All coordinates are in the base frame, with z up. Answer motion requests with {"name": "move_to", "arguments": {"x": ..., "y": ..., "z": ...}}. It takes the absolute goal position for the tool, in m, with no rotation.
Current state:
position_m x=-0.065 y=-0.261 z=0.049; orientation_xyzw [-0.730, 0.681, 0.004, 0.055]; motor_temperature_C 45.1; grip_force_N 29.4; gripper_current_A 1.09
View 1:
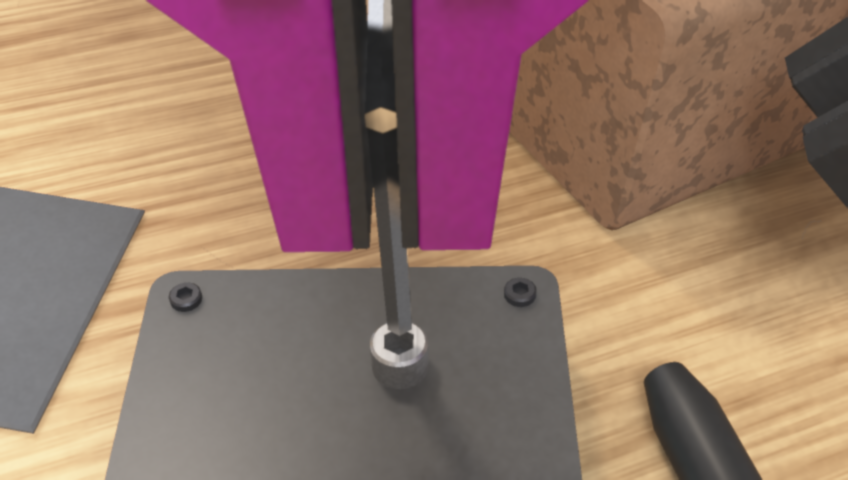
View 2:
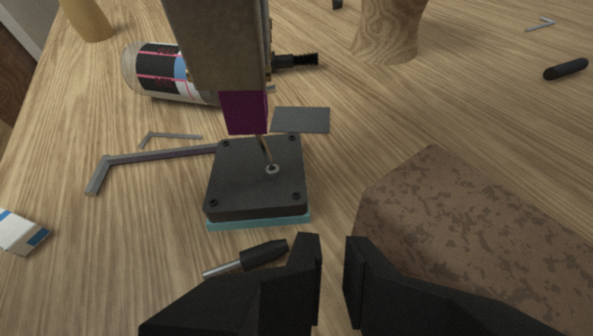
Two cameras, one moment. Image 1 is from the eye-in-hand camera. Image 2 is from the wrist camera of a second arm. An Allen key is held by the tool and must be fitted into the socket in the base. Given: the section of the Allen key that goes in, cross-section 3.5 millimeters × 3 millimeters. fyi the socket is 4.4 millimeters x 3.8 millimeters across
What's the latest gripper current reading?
1.09 A
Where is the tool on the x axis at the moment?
-0.065 m
